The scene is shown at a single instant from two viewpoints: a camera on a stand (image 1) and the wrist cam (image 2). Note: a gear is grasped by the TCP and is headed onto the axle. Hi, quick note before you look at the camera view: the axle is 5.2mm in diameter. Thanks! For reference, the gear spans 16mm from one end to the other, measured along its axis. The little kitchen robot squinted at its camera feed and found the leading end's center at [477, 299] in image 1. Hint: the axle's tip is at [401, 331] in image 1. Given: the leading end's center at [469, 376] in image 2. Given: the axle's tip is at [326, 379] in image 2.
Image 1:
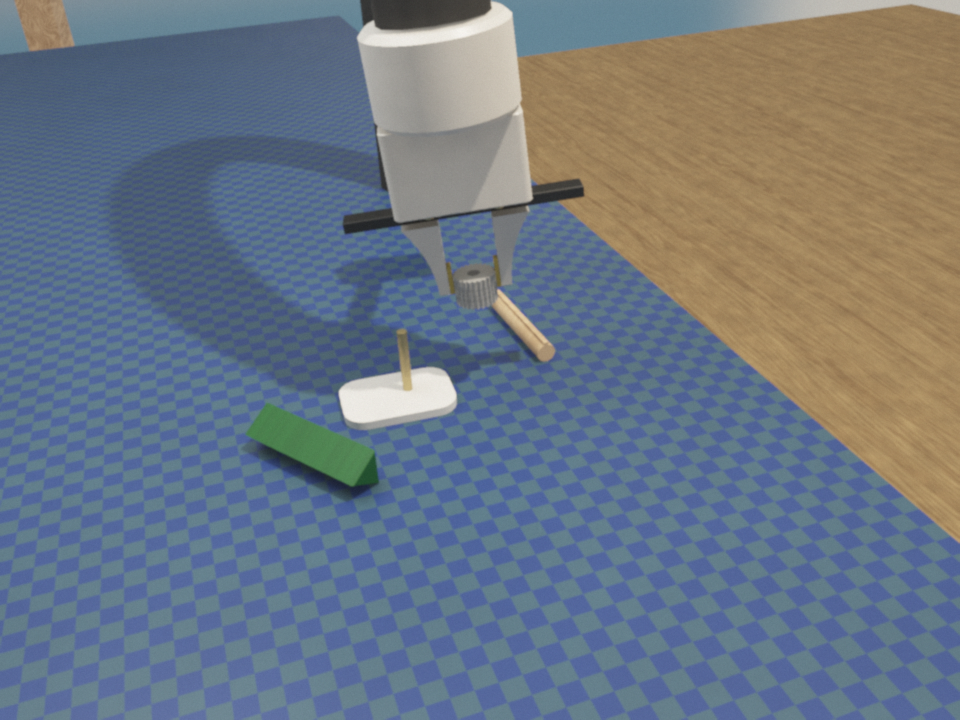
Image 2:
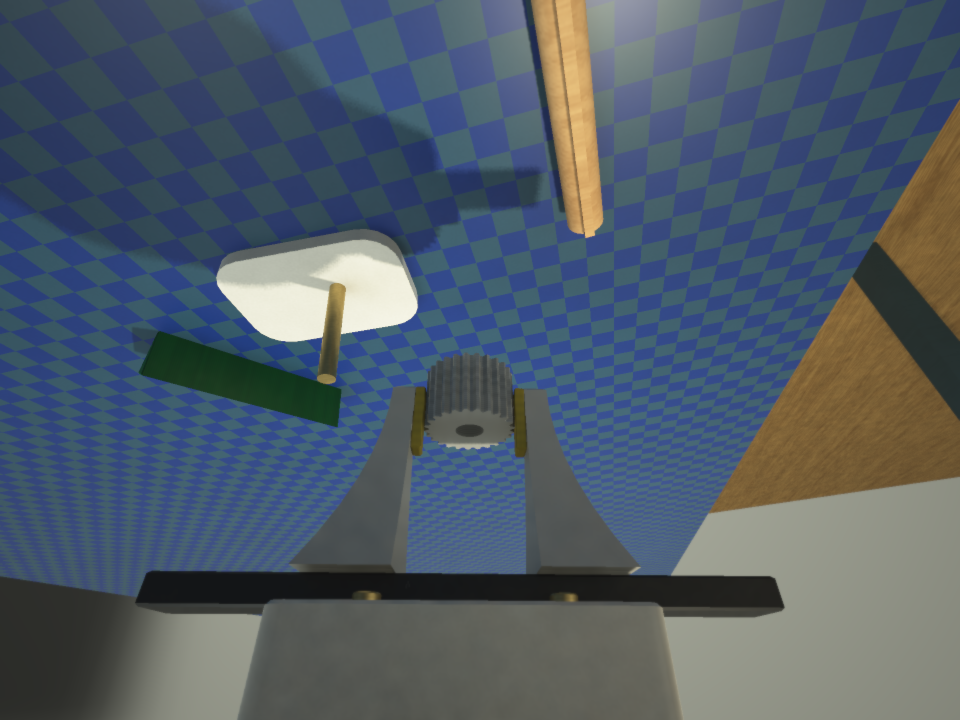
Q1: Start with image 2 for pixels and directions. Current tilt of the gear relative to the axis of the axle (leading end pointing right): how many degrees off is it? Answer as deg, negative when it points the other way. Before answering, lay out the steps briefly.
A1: Leading end at [469, 376]
10 mm back along its center line: [469, 410]
If it were straight, that would be at [472, 410]
The difference has a component of 2.7 px left
At about 3.94 px/mm, that's 2.7 / 3.94 = 0.7 mm
Its rear end leans asin(0.7 / 10) = 4° that way, so its leading end points right
Answer: 4
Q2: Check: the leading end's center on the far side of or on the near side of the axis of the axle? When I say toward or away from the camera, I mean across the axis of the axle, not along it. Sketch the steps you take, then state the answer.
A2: Image 2: leading end at [469, 376], axle at [326, 379]
Image 1: leading end at [477, 299], axle at [401, 331]
Let g be the gap along the axis, d the offset away from image 2's camera, and s the offset to the right in image 2
s ≈ 38.7 mm
In image 2 it looks -4.2 mm out along the axis: 0.85 g + 0.52 d - 0.08 s = -4.2
In image 1 it looks 12.5 mm out along the axis: 0.87 g - 0.48 d - 0.09 s = 12.5
Solving: g = 9.0 mm, d = -16.9 mm
Answer: Near side
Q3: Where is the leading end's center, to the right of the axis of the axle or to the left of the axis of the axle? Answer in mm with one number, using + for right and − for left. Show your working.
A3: Leading end at [469, 376], axle at [326, 379]
Gap along the axis ≈ 9.2 mm
Pushed straight on, it lands at [467, 348]
Its miss has a component of 140.0 px right
Scale that way ≈ 3.62 px/mm
Offset = 140.0 / 3.62 = 38.7 mm
Answer: 38.7
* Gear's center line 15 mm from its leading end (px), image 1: [473, 273]
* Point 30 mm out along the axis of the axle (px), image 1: [395, 279]
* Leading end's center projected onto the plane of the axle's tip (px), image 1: [478, 314]
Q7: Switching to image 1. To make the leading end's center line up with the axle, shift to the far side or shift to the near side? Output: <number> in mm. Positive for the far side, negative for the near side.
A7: -11.2
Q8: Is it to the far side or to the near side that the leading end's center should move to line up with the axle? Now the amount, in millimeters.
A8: Near side, 11.2 mm
